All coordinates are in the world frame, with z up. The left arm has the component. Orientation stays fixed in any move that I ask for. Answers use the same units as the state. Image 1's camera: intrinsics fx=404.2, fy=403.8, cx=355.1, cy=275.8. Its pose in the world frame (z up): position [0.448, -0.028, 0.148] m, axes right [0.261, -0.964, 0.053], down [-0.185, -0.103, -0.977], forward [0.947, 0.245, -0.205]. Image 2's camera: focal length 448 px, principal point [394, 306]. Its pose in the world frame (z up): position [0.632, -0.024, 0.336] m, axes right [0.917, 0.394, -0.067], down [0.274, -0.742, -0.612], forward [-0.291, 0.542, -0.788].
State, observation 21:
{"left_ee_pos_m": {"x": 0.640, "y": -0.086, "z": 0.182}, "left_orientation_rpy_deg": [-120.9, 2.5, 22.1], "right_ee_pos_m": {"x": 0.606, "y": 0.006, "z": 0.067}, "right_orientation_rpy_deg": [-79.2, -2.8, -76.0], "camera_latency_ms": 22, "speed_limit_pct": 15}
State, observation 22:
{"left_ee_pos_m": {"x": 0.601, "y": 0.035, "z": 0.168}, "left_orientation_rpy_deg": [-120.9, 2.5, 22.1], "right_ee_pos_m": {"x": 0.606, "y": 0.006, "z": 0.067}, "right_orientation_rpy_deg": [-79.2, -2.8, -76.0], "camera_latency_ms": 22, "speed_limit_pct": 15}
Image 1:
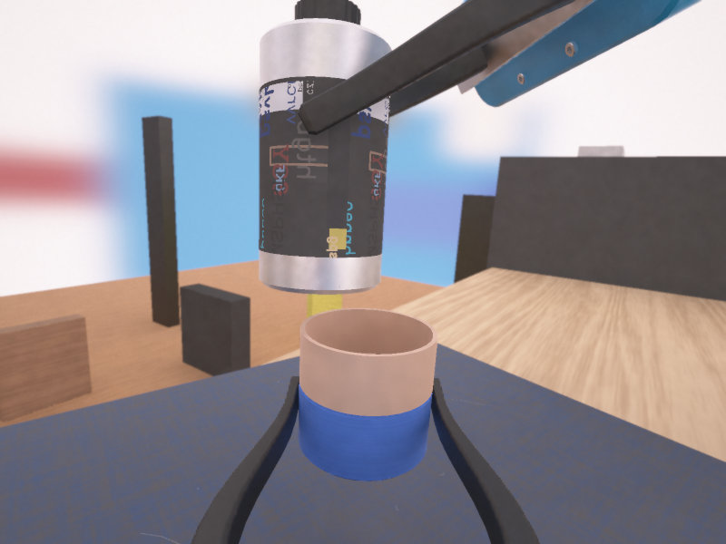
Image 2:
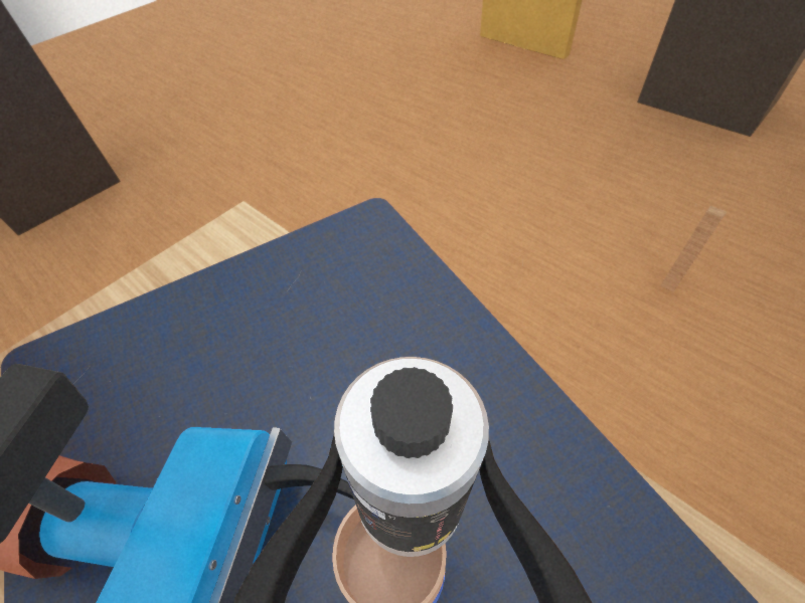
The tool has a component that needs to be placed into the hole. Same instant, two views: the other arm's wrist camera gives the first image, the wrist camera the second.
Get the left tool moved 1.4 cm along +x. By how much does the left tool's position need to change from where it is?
{"x": 0.014, "y": 0.000, "z": 0.000}
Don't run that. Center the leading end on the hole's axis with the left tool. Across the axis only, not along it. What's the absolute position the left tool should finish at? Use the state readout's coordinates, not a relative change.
{"x": 0.598, "y": 0.013, "z": 0.168}
